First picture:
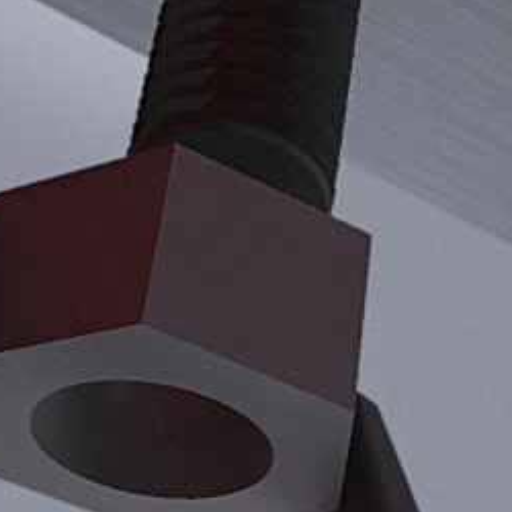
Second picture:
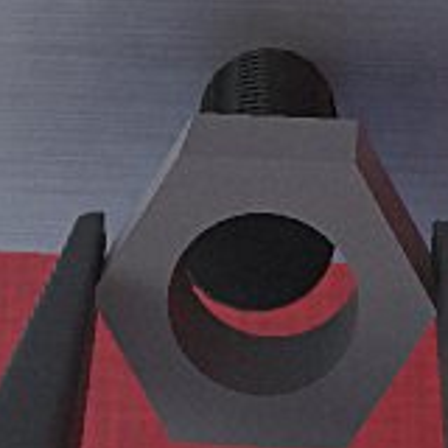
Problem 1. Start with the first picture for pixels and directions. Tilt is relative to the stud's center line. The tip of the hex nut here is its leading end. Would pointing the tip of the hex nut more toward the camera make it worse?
Yes
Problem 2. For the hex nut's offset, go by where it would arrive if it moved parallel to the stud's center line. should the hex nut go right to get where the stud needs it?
yes
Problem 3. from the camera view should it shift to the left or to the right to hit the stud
to the right
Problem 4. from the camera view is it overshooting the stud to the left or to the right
to the left
